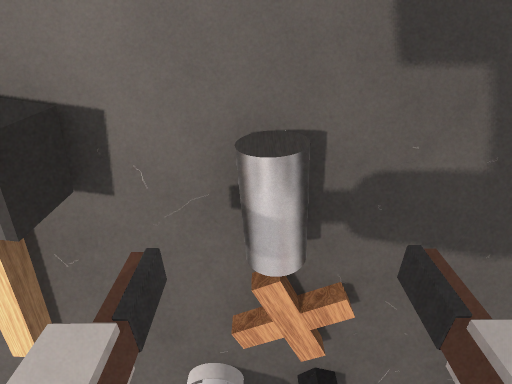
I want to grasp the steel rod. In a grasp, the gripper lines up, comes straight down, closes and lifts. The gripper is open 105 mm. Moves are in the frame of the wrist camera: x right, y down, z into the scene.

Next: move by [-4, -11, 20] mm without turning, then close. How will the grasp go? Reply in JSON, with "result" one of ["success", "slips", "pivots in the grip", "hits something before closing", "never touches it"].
{"result": "never touches it"}

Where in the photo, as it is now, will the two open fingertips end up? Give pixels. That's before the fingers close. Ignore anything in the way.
[169, 232] and [374, 230]
